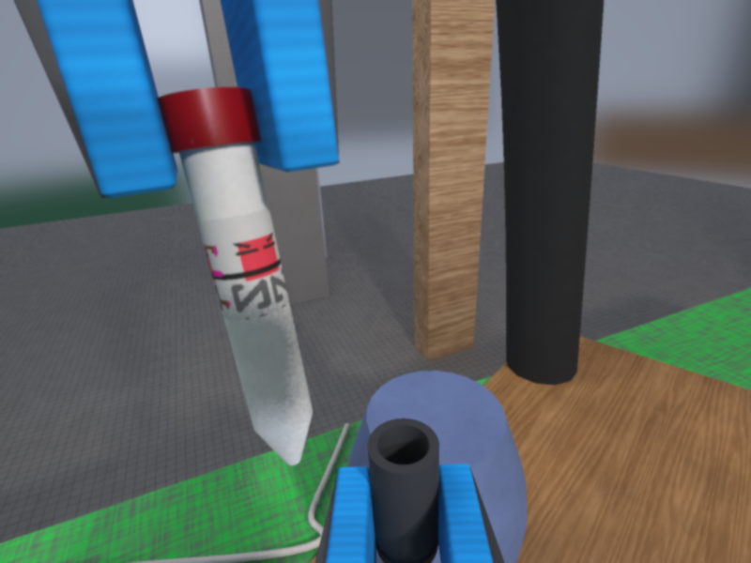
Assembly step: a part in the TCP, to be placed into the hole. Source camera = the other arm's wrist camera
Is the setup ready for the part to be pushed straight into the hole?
Not yet. Tilt the part's back end 4 deg right and 7 deg to the near side, pivoting on its tip. Move the part 21.0 mm right and 10.1 mm to the far side. Then slide it straight in.
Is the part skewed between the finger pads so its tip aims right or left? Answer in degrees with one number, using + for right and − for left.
+1
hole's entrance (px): [403, 443]
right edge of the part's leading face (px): [300, 458]
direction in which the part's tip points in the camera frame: [0.14, 0.94, 0.31]
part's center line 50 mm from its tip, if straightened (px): [239, 167]
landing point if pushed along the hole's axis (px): [301, 501]
